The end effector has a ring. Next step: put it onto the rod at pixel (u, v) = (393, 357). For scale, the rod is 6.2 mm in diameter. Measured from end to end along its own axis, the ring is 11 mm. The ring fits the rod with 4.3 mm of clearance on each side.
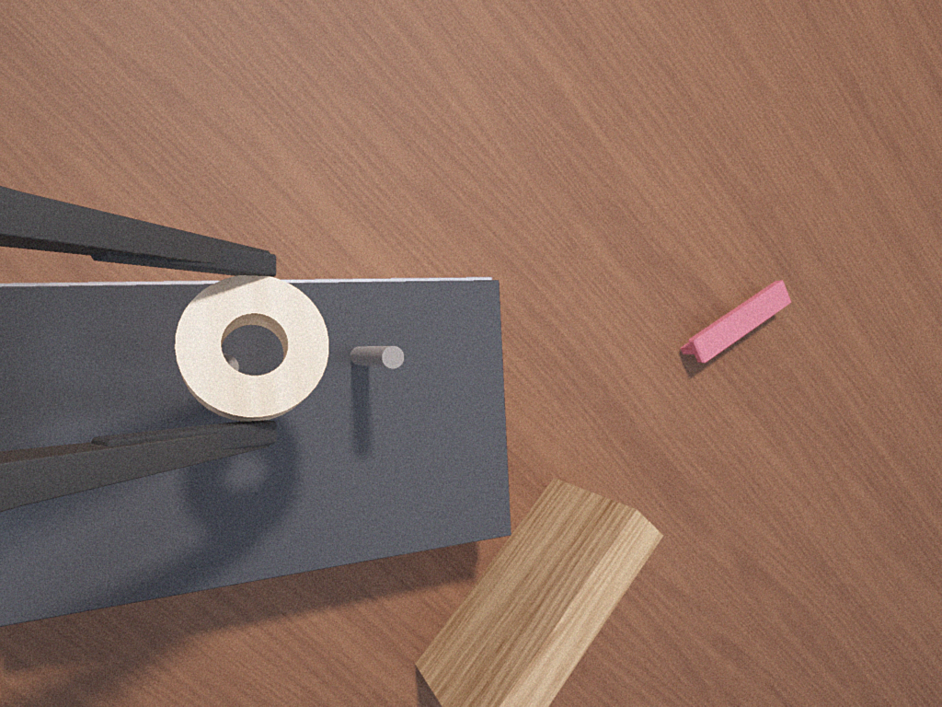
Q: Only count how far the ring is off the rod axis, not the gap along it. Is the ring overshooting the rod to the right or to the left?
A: left
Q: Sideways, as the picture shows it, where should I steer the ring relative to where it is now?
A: Further right
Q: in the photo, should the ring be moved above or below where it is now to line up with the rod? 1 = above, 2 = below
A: 2
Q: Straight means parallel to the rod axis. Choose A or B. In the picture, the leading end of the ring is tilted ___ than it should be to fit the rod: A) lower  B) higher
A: A
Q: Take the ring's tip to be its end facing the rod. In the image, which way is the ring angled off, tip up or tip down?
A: Tip down
